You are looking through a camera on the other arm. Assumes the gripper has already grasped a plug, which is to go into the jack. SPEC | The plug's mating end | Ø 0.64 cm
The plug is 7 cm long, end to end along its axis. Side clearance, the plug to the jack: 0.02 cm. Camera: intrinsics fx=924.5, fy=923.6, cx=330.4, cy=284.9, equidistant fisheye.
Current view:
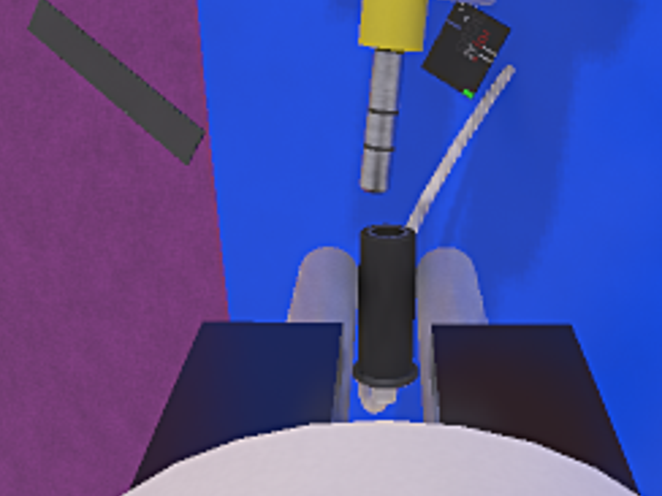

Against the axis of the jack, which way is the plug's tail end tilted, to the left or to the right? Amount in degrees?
5.6° right
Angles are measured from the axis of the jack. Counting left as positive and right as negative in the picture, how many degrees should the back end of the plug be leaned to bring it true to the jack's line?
5.6°
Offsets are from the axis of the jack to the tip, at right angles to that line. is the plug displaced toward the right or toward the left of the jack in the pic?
toward the left
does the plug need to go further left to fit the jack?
no
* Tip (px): (374, 191)
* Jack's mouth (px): (388, 231)
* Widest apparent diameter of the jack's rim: 32 px
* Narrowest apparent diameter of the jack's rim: 9 px
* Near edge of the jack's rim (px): (388, 236)
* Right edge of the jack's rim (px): (404, 232)
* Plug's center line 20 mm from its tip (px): (385, 95)
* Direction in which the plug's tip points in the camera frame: [-0.10, 0.94, 0.33]
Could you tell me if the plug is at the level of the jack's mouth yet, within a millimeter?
No
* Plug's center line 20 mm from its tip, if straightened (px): (375, 95)
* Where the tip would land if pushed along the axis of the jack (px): (373, 231)
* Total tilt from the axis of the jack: 5.8°
